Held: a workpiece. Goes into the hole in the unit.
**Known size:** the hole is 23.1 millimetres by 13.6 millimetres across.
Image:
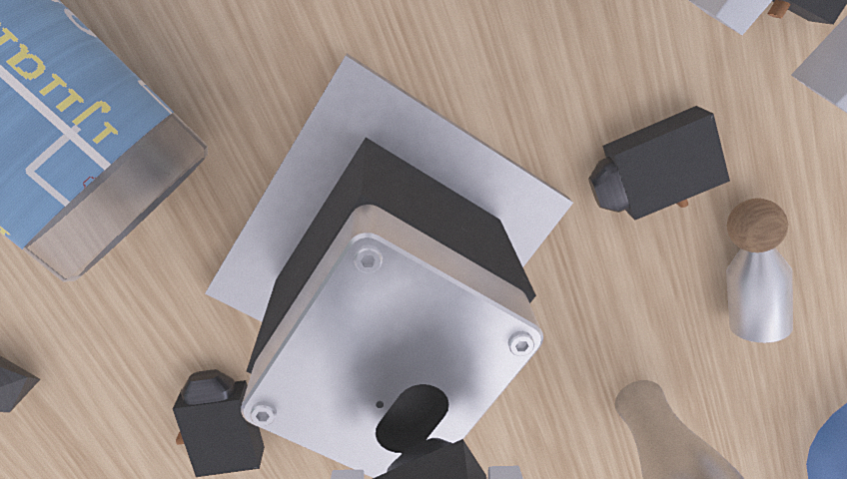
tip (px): (424, 451)
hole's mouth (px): (411, 419)
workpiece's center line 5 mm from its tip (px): (425, 466)
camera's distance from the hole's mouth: 16.9 cm

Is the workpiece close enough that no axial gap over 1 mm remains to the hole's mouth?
no
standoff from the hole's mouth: 6.1 mm
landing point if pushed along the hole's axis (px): (423, 434)

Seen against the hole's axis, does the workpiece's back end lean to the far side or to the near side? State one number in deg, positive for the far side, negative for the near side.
-0.5

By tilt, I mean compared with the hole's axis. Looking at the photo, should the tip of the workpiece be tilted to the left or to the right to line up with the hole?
To the left.

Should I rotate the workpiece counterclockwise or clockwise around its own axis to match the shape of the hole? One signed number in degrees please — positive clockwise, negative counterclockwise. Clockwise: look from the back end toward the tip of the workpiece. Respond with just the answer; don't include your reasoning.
-28.6

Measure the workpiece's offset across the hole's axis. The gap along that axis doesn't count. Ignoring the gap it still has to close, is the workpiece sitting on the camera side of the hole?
No

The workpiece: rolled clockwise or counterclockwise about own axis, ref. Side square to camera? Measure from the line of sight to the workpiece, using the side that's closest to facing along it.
counterclockwise

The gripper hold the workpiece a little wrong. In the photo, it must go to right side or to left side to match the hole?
Left side

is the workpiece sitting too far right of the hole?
yes
